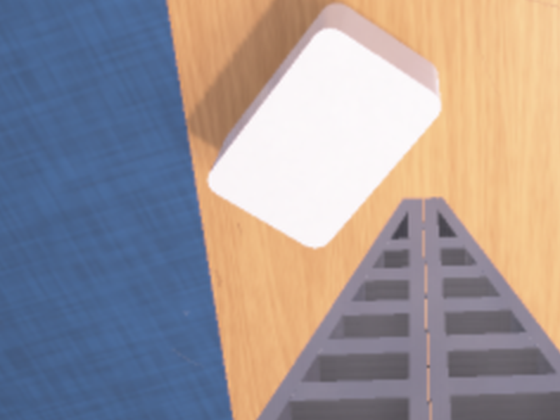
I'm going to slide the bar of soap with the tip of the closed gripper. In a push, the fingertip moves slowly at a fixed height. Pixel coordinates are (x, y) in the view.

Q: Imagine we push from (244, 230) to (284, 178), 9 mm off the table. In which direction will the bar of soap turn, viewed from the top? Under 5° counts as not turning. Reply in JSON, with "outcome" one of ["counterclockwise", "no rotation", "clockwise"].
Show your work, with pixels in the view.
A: In the view, it goes mostly up.
The center of mass is at (325, 127). Projected to the push's height, it's at (326, 122).
The push's line passes through the center of mass.
Pushing up, through the center of mass, slides it with almost no turn.
Answer: {"outcome": "no rotation"}
